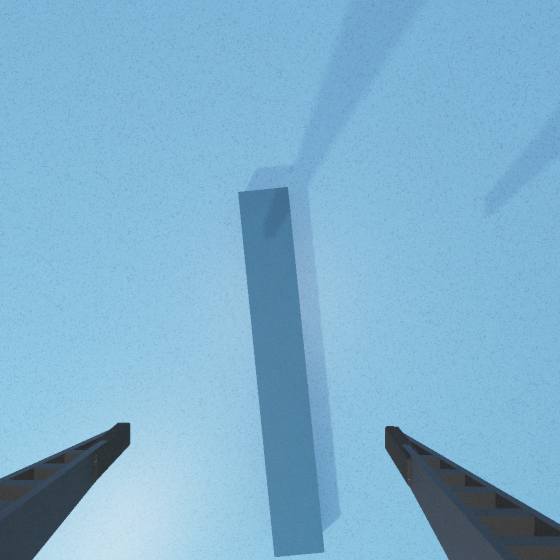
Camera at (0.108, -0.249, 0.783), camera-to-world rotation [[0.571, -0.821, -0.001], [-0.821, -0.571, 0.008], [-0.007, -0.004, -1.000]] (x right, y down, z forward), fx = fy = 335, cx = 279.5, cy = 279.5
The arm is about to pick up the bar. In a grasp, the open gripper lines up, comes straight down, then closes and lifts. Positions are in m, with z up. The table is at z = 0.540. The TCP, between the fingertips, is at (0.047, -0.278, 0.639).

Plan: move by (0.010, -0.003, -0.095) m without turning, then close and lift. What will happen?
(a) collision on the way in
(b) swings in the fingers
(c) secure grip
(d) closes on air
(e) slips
c

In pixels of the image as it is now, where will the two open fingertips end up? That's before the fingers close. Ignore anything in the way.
(203, 363) and (356, 365)
